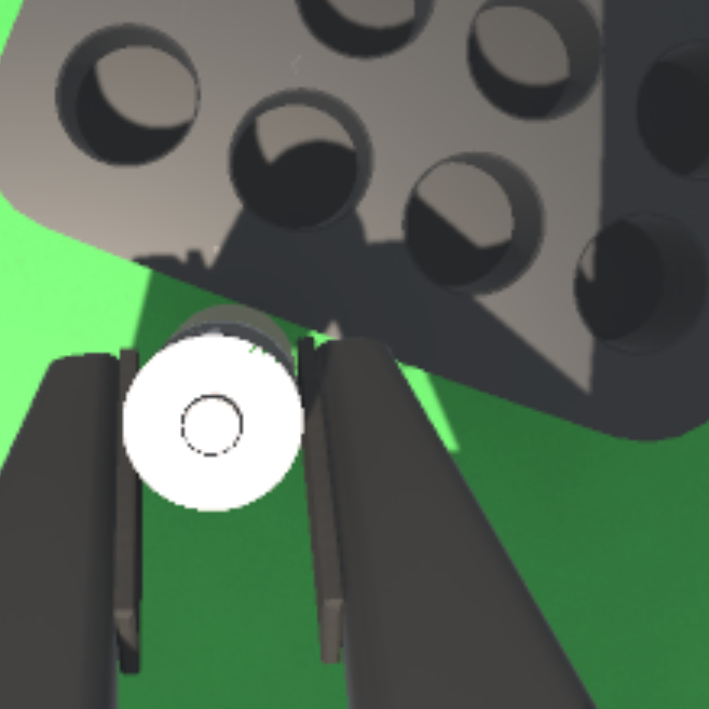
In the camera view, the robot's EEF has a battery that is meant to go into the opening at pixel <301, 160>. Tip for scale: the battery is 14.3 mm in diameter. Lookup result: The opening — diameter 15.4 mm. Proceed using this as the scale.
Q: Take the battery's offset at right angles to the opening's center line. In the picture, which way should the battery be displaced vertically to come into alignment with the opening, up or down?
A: Up
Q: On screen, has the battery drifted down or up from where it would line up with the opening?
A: Down
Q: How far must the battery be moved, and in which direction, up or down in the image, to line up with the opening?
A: 23 mm up
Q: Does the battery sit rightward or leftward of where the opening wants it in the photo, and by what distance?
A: Leftward, 8 mm
